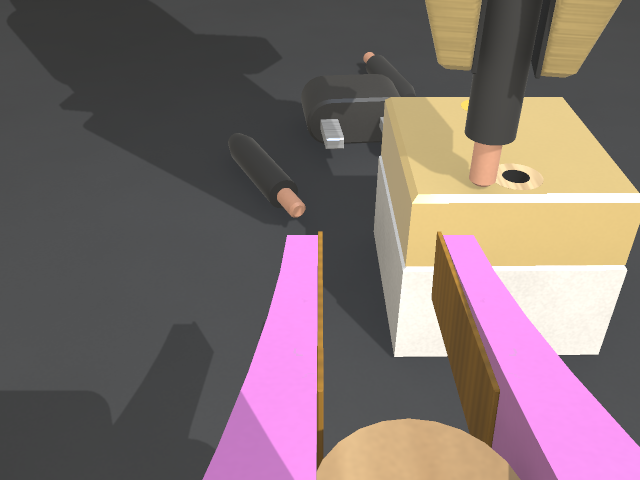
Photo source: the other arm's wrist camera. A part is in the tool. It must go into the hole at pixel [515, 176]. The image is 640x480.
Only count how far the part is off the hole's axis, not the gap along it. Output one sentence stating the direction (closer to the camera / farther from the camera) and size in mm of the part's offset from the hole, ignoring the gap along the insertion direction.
The part is 6 mm closer to the camera.
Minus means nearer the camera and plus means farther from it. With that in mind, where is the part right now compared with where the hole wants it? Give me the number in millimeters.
-6 mm
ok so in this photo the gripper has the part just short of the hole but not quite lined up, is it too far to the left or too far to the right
too far to the left
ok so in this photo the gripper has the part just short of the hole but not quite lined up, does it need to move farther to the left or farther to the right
farther to the right
